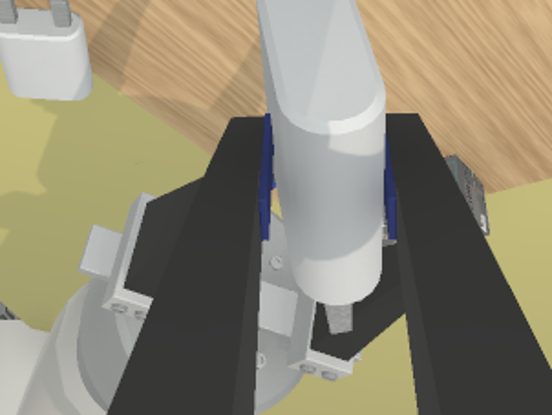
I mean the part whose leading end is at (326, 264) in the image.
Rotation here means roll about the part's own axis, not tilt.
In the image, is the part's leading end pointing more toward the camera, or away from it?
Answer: away
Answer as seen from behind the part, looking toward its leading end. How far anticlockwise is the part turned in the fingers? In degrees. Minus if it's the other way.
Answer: 10
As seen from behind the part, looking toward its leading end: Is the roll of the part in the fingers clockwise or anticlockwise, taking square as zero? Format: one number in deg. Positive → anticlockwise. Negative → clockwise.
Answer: 10
